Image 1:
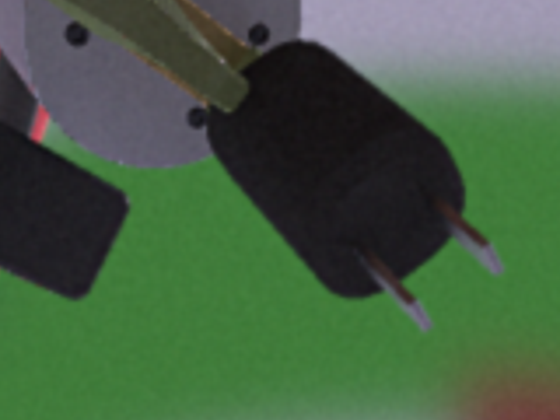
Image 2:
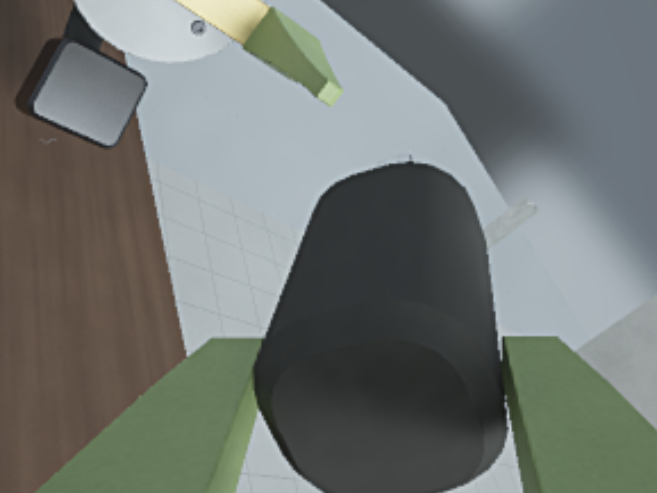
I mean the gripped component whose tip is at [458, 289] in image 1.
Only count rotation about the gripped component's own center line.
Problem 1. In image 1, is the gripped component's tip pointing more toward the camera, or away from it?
toward
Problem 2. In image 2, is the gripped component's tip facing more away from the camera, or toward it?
away
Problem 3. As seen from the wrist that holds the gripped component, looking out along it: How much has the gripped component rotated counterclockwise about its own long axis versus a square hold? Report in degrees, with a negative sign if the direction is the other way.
17
